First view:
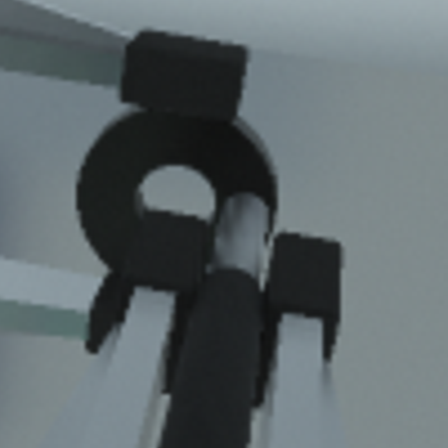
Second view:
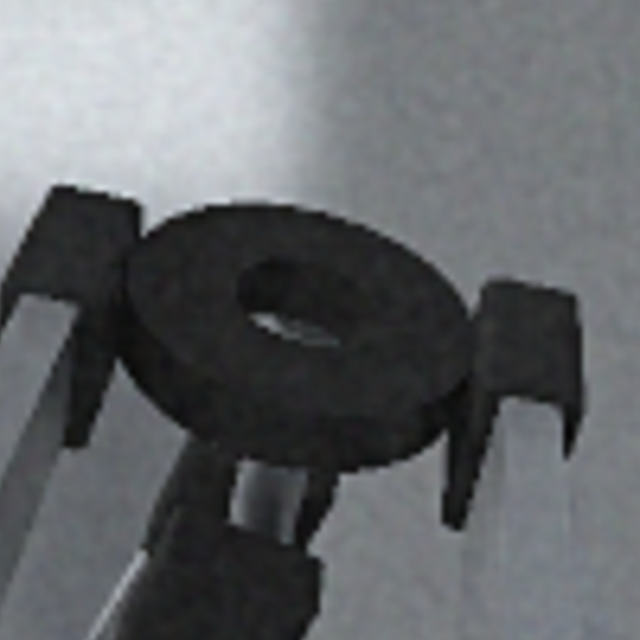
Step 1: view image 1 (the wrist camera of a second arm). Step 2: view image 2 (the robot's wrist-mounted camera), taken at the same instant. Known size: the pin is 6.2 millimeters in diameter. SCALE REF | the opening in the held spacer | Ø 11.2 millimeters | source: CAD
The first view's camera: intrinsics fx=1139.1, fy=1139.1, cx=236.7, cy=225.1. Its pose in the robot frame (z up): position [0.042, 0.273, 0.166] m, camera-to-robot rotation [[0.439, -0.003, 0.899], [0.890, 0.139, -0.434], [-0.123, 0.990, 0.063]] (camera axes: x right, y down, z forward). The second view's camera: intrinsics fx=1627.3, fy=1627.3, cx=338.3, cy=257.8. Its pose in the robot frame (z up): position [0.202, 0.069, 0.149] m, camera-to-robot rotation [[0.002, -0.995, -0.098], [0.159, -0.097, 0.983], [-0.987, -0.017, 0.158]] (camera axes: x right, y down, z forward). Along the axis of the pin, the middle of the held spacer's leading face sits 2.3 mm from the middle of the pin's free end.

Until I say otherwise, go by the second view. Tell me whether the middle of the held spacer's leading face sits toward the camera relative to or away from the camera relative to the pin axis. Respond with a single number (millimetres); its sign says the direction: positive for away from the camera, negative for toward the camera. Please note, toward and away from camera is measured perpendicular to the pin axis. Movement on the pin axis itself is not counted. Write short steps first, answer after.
The second view: leading end at (289, 358), pin at (309, 318)
The first view: leading end at (175, 204), pin at (244, 214)
Let g be the gap along the axis, d the offset away from the second view's camera, and s the offset to the right in the second view
s ≈ -0.9 mm
In the second view it looks -3.5 mm out along the axis: 0.83 g + 0.56 d = -3.5
In the first view it looks -9.7 mm across the axis (right is positive): 1.0 d - 0.01 s = -9.7
Solving: g = 2.3 mm, d = -9.7 mm
Answer: -9.7
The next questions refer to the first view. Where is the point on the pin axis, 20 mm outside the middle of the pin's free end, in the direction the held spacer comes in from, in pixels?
(251, 173)
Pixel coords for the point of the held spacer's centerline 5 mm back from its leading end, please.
(179, 192)
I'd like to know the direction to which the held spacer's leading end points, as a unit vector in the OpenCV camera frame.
[-0.06, 0.35, -0.93]
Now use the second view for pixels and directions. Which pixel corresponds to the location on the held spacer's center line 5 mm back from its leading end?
(302, 308)
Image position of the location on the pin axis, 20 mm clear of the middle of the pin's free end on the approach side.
(357, 116)
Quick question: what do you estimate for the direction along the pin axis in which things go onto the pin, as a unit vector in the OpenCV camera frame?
[-0.20, 0.83, 0.52]
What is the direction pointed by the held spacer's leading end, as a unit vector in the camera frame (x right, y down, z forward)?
[-0.23, 0.82, 0.52]
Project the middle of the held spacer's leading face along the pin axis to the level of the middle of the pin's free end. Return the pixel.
(283, 380)
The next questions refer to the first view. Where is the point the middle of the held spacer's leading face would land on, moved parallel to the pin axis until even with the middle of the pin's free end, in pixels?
(173, 209)
